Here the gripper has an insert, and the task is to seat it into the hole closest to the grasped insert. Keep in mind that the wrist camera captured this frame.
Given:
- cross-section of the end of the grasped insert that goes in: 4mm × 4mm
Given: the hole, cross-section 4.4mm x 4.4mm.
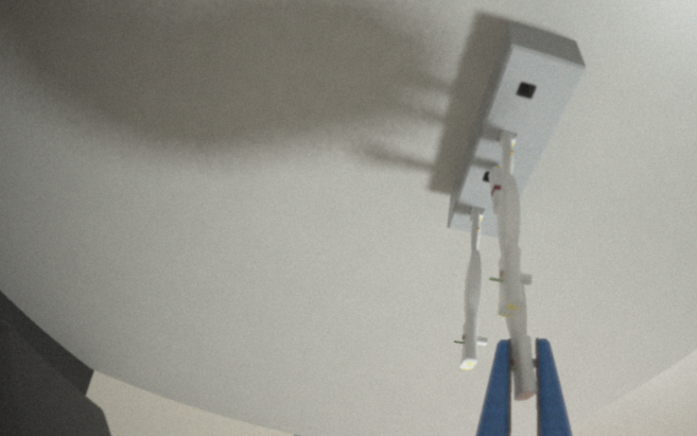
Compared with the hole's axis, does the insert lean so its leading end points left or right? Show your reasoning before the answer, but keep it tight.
Leading end at [495, 168]
50 mm back along its center line: [515, 314]
If it were straight, that would be at [493, 311]
The difference has a component of 22.6 px right
At about 4.19 px/mm, that's 22.6 / 4.19 = 5.4 mm
Its back end leans asin(5.4 / 50) = 6° that way, so its leading end points left
So: Left
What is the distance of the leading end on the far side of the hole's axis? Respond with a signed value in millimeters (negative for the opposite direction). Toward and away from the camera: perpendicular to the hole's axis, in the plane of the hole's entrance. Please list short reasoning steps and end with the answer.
Leading end at [495, 168], hole at [490, 177]
Gap along the axis ≈ 0.9 mm
Pushed straight in, it lands at [495, 166]
Its miss has a component of 11.0 px toward the camera
Scale that way ≈ 2.33 px/mm
Offset = 11.0 / 2.33 = 4.7 mm
So: -4.7
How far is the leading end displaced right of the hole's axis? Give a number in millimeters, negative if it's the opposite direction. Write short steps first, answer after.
Leading end at [495, 168], hole at [490, 177]
Gap along the axis ≈ 0.9 mm
Pushed straight in, it lands at [495, 166]
Its miss has a component of 4.9 px right
Scale that way ≈ 3.15 px/mm
Offset = 4.9 / 3.15 = 1.6 mm
So: 1.6
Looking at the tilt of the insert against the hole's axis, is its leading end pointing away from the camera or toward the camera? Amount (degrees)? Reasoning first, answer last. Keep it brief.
If it were straight, the insert would be seen about 42° from end-on
It's seen about 44° from end-on
Its back end leans 44 - 42 = 2° away from the camera, so its leading end points toward the camera
So: 2 degrees toward
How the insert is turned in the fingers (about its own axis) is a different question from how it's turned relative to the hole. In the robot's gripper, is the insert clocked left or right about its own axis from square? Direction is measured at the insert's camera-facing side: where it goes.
Right
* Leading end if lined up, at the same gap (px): [490, 179]
